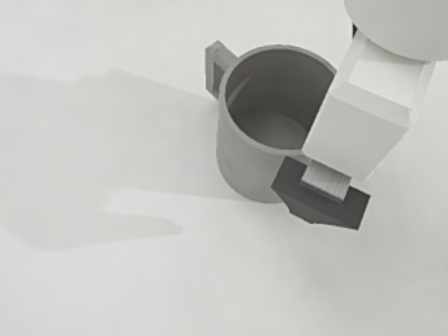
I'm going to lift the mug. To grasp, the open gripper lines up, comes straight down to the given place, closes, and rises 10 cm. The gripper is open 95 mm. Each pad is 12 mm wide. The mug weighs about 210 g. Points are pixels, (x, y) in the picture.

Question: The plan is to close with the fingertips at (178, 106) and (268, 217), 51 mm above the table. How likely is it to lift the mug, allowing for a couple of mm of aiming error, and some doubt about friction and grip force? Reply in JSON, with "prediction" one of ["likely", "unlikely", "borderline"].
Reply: {"prediction": "unlikely"}
